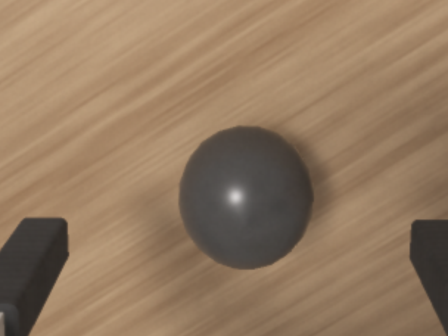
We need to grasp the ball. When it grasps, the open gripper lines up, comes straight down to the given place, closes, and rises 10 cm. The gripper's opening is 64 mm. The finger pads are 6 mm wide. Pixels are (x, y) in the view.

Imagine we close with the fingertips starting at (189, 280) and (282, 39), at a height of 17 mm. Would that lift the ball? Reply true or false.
true
